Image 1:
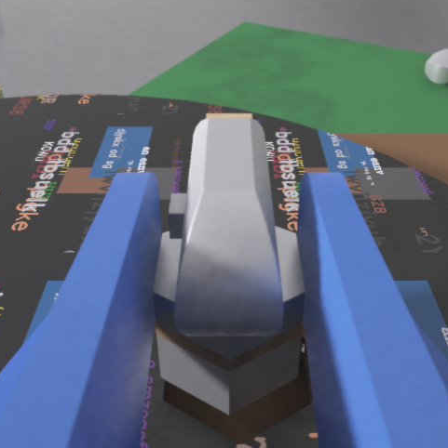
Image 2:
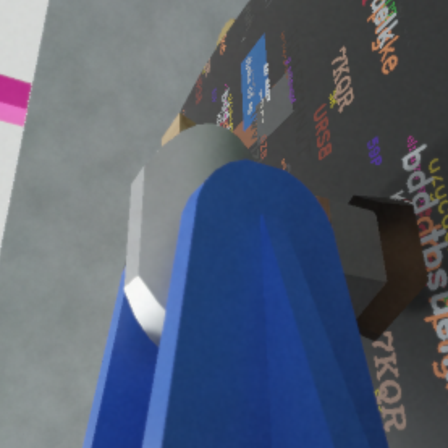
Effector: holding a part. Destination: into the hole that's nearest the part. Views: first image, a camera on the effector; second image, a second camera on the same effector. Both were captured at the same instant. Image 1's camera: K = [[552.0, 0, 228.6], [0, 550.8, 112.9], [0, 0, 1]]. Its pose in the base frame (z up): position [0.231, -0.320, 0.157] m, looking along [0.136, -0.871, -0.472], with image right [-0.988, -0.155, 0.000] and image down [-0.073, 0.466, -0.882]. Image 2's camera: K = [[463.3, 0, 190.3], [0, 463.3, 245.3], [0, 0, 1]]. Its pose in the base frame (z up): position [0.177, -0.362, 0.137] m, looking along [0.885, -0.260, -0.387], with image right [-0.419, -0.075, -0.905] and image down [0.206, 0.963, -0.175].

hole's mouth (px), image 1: (239, 361)
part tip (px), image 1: (229, 348)
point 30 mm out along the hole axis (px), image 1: (241, 222)
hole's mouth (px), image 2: (363, 263)
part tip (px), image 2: (338, 267)
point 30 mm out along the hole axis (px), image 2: (217, 232)
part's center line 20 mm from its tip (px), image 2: (242, 247)
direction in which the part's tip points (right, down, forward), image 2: [0.91, 0.18, 0.39]
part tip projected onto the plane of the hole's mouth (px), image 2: (357, 270)
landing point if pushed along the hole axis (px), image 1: (229, 365)

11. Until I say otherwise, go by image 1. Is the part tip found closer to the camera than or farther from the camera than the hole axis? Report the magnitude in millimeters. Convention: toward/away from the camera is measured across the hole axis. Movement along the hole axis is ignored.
0.9 mm closer

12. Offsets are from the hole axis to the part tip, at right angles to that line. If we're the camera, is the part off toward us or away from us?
toward us

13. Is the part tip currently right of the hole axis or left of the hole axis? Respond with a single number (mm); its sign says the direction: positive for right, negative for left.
-1.7

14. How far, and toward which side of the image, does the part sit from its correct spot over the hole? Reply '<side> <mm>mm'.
left 1.7mm

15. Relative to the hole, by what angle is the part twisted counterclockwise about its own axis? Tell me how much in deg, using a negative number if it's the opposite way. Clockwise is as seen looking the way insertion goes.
0

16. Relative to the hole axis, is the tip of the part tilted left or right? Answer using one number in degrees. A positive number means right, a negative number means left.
0
